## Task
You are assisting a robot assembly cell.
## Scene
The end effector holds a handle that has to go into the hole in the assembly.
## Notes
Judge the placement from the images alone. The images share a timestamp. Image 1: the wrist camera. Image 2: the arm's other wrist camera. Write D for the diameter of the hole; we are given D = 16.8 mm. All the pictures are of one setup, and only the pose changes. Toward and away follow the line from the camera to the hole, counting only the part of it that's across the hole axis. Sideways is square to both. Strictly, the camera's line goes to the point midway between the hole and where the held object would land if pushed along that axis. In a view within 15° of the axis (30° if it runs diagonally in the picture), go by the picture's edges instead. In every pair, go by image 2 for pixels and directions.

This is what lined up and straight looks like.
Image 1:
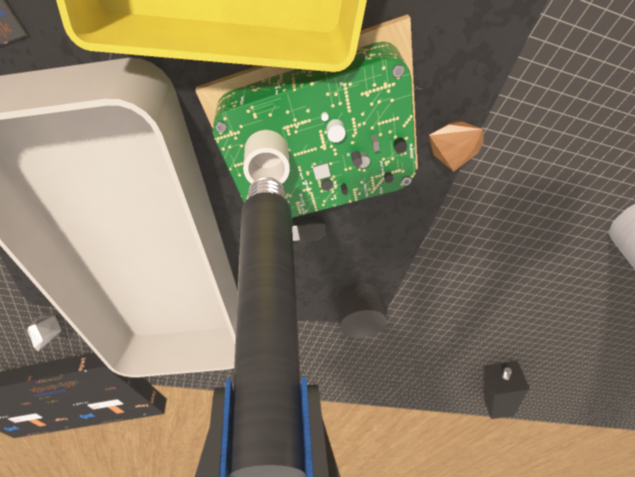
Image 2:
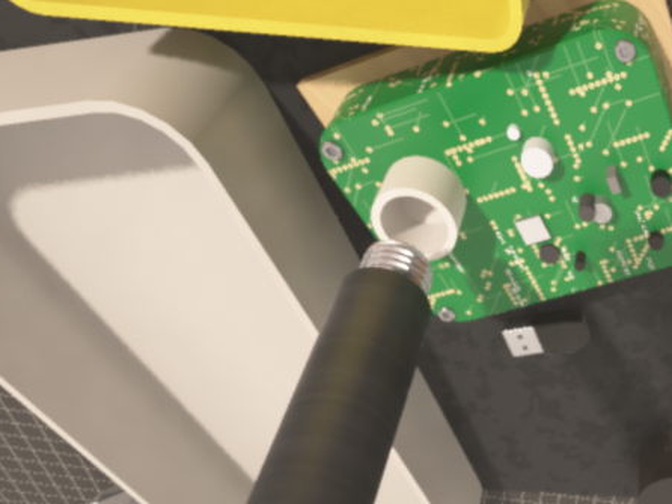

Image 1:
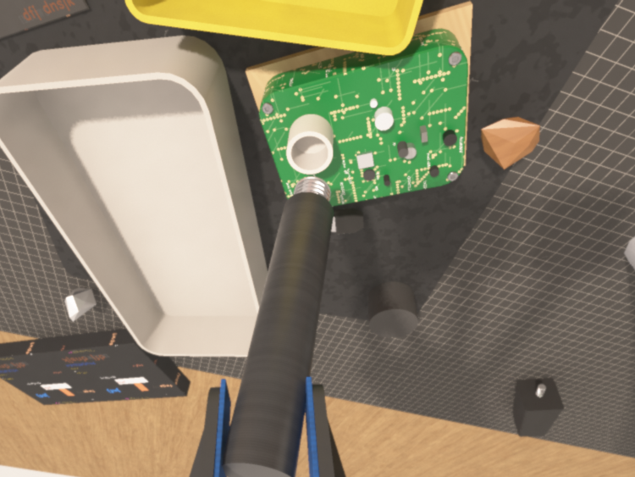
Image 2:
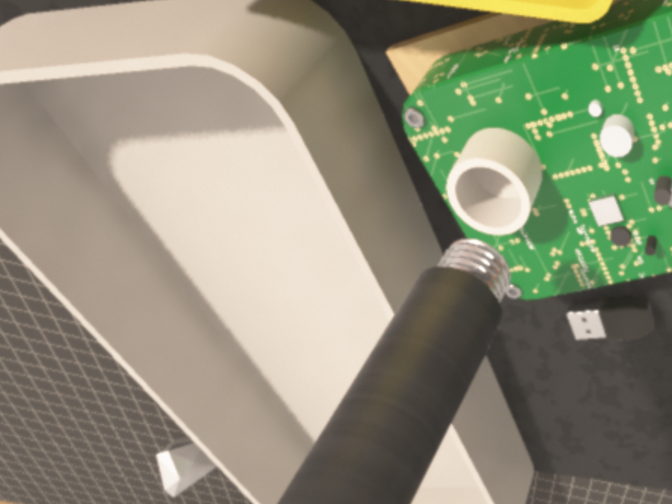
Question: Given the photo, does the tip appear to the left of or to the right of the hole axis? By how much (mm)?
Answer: Right, 4.5 mm
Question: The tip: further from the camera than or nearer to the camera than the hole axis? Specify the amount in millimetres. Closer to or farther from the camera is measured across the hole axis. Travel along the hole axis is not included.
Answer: Further, 2.6 mm
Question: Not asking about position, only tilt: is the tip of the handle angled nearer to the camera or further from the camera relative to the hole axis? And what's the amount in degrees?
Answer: Nearer, 3 degrees
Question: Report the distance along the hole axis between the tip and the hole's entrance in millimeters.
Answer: 22.0 mm

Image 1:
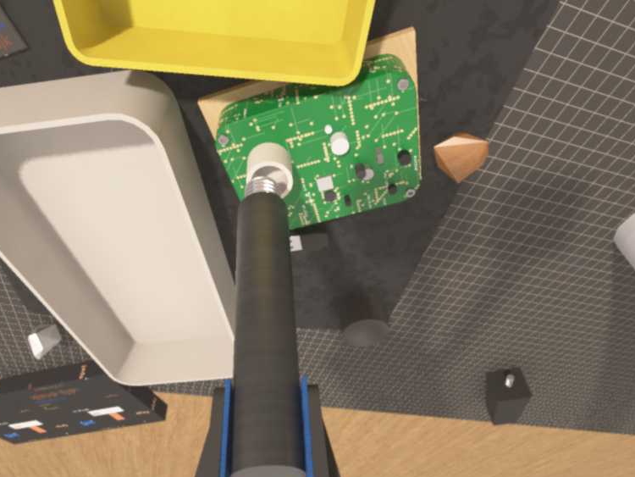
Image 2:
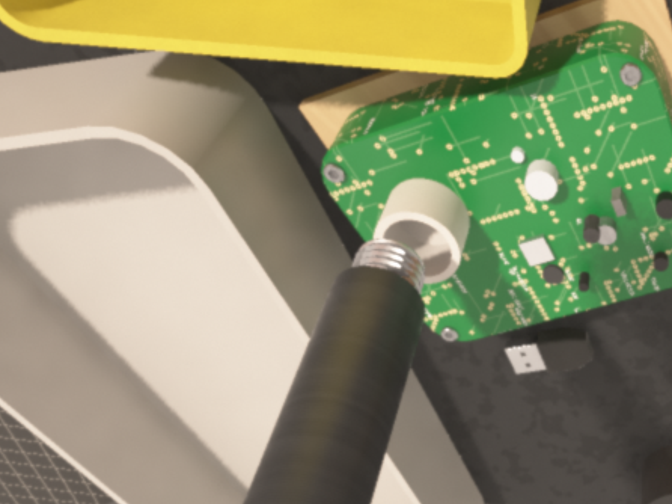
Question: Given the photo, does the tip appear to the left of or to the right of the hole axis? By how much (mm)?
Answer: Left, 4.1 mm
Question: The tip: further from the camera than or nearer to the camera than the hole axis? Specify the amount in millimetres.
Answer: Nearer, 1.1 mm
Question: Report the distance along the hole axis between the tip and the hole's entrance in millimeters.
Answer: 11.1 mm
